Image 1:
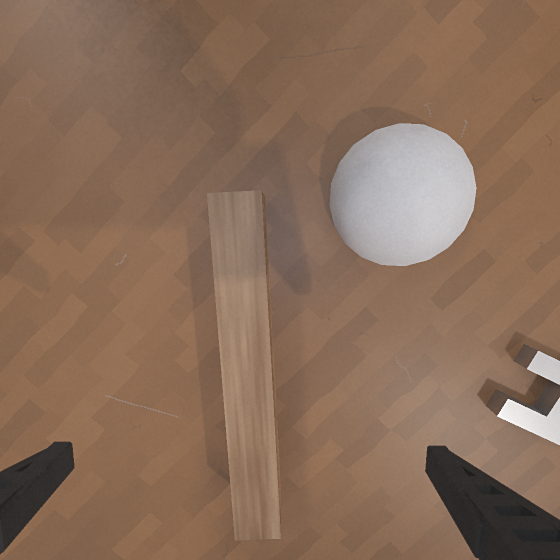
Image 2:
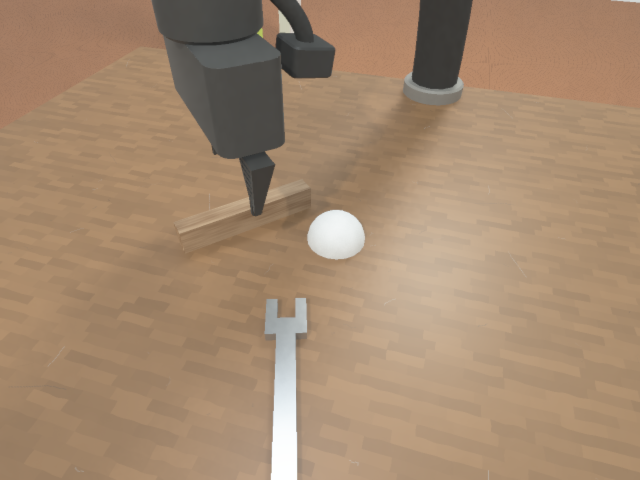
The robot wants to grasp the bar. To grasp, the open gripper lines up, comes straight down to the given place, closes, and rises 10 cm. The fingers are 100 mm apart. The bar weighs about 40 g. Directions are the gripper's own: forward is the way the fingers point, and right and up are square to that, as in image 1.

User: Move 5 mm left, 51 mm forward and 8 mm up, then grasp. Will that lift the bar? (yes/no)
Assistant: yes

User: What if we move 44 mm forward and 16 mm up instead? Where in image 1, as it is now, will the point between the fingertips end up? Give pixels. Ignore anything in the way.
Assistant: [259, 347]

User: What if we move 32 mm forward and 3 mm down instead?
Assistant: [257, 407]
